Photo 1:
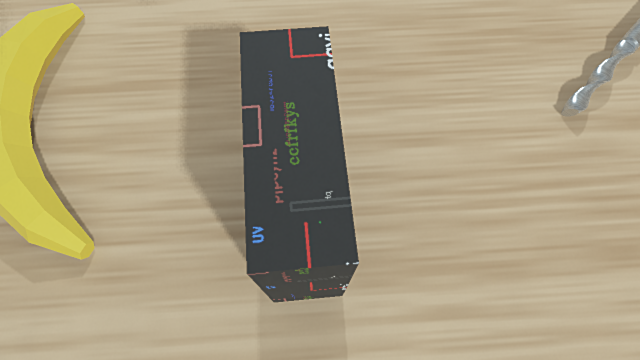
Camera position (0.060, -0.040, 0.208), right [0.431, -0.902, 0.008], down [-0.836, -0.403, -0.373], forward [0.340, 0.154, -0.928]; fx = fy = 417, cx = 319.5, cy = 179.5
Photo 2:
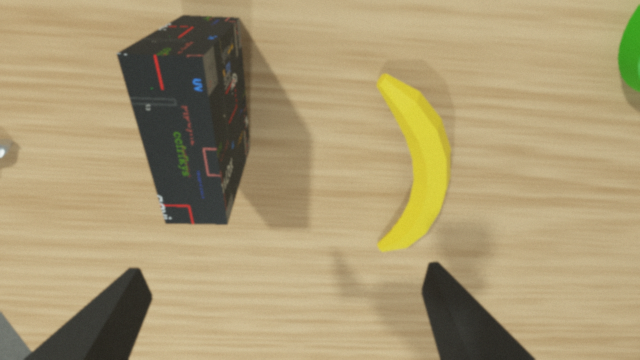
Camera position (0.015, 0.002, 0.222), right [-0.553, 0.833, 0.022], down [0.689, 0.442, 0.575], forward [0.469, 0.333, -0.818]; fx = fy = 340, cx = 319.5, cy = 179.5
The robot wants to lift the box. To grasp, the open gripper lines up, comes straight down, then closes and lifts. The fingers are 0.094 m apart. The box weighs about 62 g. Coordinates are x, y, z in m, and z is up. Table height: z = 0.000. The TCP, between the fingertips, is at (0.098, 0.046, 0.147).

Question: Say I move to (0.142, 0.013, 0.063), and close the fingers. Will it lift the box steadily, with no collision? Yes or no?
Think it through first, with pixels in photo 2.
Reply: Open fingertips: (123, 183) and (288, 180)
Their height above the table: 0.063 m
Way in: clear.
The fingers overlap it by 0.021 m from their tips.
Width at the pads: 0.033 m
Once gripped, the pads press on it head-on.
Weight: about 62 g
Center of mass: (204, 115), 0.032 m horizontally from the middle of where it's gripped
The pads can hold that.
Answer: Yes

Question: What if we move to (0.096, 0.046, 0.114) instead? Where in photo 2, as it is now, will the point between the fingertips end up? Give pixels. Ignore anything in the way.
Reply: (294, 210)

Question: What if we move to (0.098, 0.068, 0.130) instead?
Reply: (336, 262)
